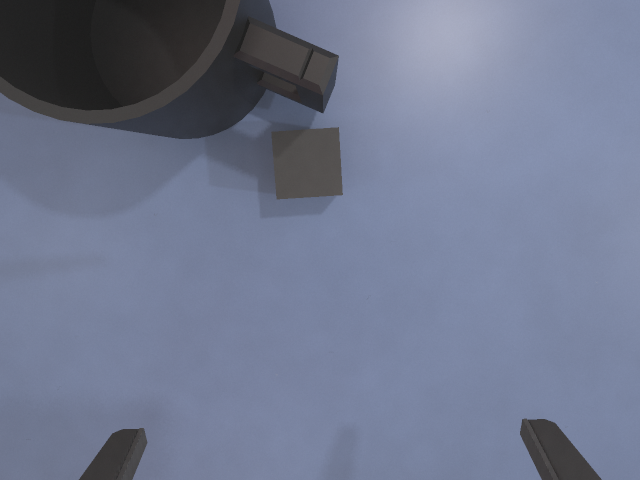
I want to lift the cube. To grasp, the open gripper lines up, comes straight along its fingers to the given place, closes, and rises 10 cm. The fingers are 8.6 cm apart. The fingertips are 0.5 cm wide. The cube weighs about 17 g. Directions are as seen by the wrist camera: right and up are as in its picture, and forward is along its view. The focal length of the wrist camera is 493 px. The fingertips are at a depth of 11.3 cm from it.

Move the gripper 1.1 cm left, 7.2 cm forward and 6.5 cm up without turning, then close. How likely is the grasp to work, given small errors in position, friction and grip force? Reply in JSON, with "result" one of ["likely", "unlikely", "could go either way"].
{"result": "unlikely"}

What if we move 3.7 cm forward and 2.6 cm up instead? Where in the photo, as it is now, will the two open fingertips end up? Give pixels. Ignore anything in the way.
[188, 302] and [471, 295]

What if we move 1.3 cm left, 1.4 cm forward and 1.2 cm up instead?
[116, 367] and [449, 359]

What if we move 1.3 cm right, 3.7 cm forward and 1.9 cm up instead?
[230, 324] and [513, 316]

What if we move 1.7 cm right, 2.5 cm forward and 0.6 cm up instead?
[237, 379] and [543, 371]

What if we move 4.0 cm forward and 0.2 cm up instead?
[191, 376] and [468, 369]

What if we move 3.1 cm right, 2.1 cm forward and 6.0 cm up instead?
[286, 185] and [603, 176]
